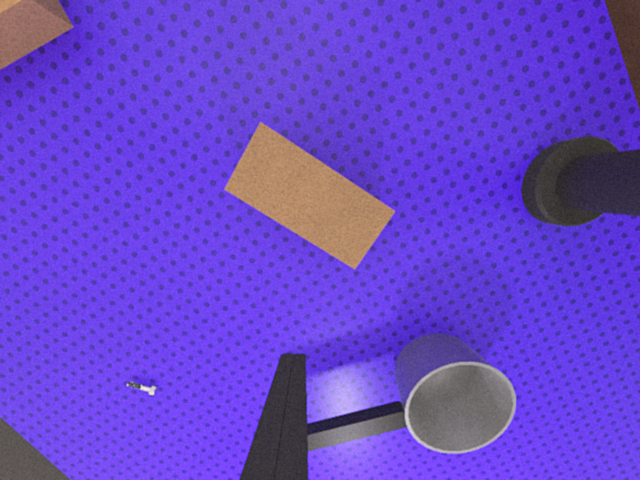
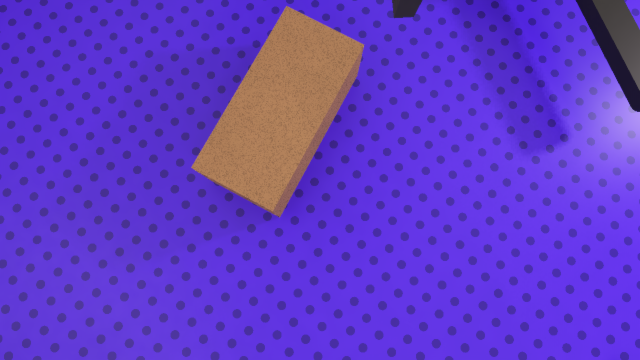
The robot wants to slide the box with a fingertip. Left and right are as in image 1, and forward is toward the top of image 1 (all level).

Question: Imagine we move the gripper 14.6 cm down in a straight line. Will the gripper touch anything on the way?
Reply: No.
